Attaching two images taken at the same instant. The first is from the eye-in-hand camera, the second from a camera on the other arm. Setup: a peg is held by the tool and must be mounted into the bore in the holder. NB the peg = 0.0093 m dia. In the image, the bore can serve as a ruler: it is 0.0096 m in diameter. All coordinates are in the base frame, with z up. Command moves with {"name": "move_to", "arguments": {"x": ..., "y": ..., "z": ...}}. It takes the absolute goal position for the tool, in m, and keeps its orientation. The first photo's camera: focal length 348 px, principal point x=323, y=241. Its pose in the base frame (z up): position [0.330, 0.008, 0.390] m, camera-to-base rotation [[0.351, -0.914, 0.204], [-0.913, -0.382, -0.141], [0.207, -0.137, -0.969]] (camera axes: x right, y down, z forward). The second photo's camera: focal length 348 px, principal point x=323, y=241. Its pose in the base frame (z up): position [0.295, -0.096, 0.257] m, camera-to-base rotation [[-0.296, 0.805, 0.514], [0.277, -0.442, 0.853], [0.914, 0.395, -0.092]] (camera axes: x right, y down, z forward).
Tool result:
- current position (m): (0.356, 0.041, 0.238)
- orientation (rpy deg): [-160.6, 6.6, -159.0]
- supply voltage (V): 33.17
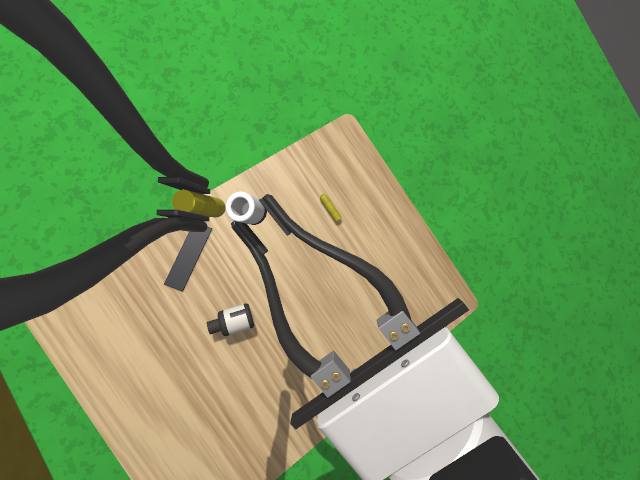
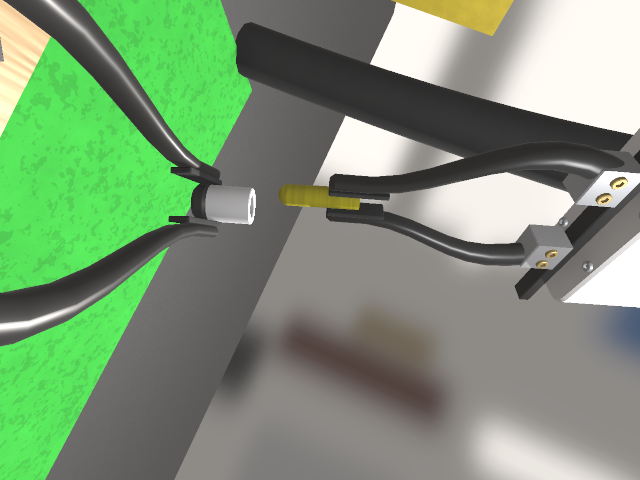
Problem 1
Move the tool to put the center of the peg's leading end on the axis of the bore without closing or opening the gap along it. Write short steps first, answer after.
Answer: Now at (0.356, 0.041, 0.238)
Move by (0.004, -0.005, 0.002)
x: 0.356 + 0.004 = 0.360
y: 0.041 - 0.005 = 0.036
z: 0.238 + 0.002 = 0.240
=> {"name": "move_to", "arguments": {"x": 0.360, "y": 0.036, "z": 0.240}}

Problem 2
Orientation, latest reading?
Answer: [-160.6, 6.6, -159.0]

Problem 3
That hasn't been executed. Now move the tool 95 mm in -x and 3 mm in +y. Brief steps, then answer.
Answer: Now at (0.356, 0.041, 0.238)
Move by (-0.095, 0.003, 0.000)
x: 0.356 - 0.095 = 0.261
y: 0.041 + 0.003 = 0.044
z: 0.238 + 0.000 = 0.238
=> {"name": "move_to", "arguments": {"x": 0.261, "y": 0.044, "z": 0.238}}
